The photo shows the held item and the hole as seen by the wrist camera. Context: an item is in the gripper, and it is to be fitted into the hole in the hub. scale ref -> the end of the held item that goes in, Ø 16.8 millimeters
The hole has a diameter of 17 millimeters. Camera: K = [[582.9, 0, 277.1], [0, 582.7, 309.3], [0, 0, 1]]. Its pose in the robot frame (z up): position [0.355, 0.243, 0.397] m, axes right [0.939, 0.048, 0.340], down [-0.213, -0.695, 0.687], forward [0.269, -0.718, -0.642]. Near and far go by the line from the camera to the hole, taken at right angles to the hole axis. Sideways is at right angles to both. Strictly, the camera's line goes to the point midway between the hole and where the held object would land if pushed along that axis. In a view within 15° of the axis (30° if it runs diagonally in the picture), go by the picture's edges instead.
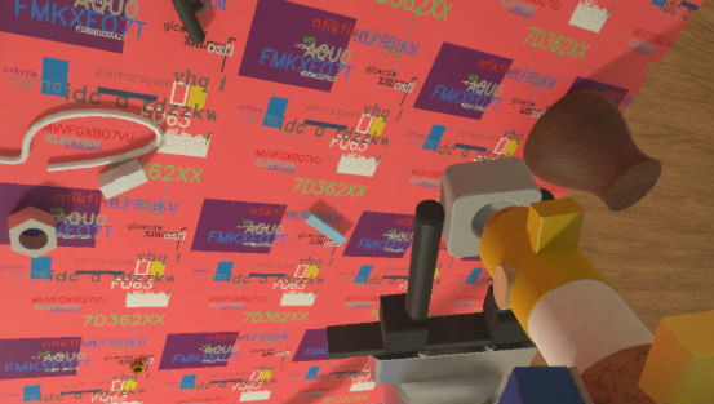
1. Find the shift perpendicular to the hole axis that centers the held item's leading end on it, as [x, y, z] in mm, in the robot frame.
[17.3, -29.5, 6.1]

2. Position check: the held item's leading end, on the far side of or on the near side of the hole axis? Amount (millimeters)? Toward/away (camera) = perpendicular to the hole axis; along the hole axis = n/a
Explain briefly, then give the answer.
Tip at (507,227), hole at (497,220)
Gap along the axis ≈ 43.0 mm
Pushed straight in, it lands at (470,146)
Its miss has a component of 78.5 px to the near side
Scale that way ≈ 2.26 px/mm
Offset = 78.5 / 2.26 = 34.7 mm
So: near side, 34.7 mm

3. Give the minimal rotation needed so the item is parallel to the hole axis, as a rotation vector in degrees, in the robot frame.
[8, -3, 3]

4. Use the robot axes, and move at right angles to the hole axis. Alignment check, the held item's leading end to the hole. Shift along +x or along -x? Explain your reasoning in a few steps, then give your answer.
Move right ≈ -2.0 mm, along [0.77, 0.57, 0.27]
Move to the far side ≈ 34.7 mm, along [0.54, -0.82, 0.19]
x: -2.0 × 0.77 + 34.7 × 0.54 = 17.2 mm
So: +x

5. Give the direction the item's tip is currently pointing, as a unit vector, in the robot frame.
[0.29, -0.14, -0.95]

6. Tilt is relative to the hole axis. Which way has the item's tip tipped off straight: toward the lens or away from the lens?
Away from the lens, by 5°.

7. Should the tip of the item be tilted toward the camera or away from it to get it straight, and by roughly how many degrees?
Toward the camera, 5°

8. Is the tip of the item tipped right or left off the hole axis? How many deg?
left, 7°

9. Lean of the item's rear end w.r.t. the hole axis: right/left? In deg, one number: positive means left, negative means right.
-7
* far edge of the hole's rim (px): (503,236)
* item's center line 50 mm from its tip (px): (596,348)
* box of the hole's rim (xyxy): [473, 201, 521, 238]
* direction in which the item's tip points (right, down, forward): [-0.06, -0.61, 0.79]
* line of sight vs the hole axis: 42°
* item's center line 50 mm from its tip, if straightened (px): (572,371)
